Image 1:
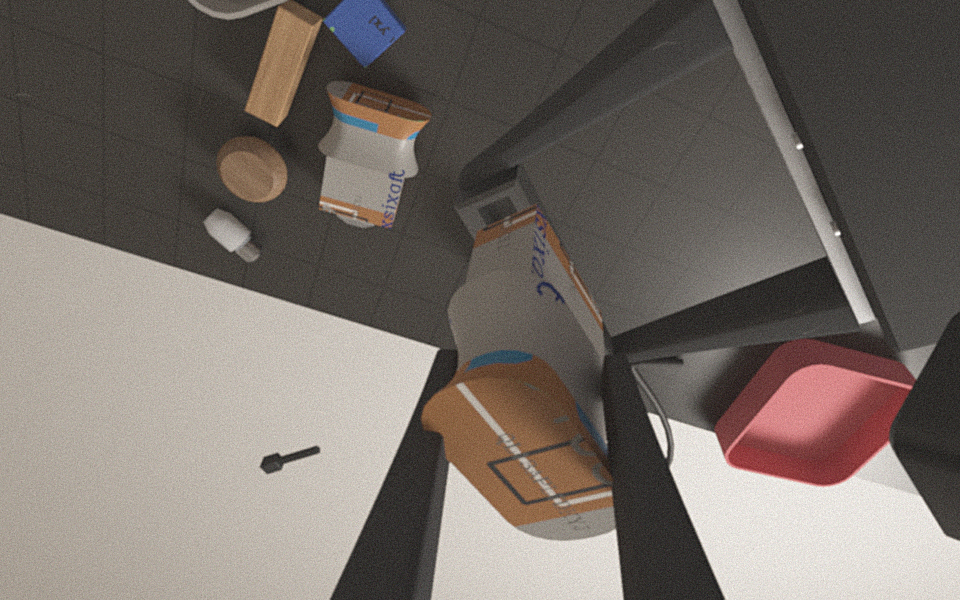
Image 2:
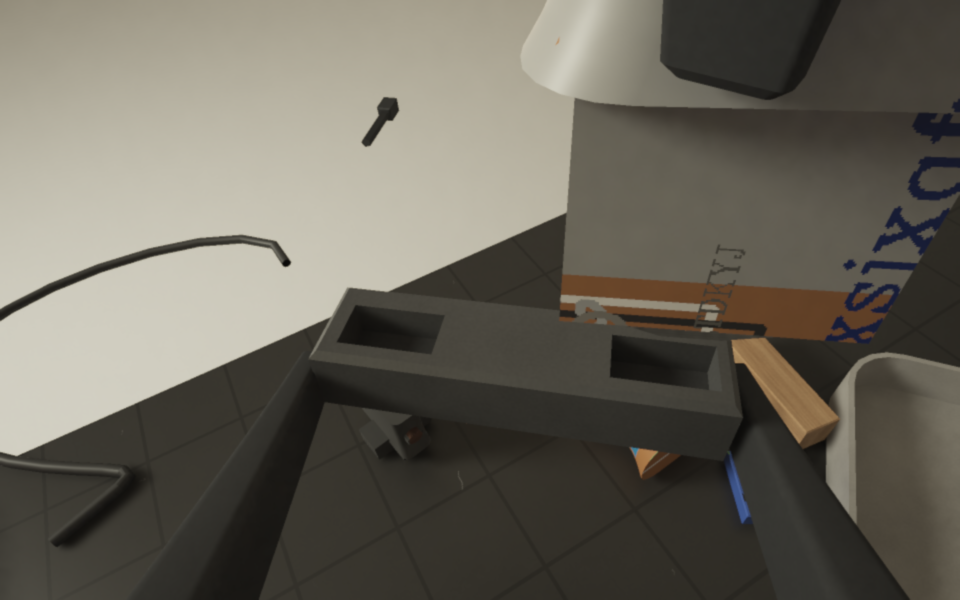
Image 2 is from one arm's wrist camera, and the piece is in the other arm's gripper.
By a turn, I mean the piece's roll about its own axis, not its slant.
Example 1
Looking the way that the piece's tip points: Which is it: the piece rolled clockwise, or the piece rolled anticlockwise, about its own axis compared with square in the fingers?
Anticlockwise
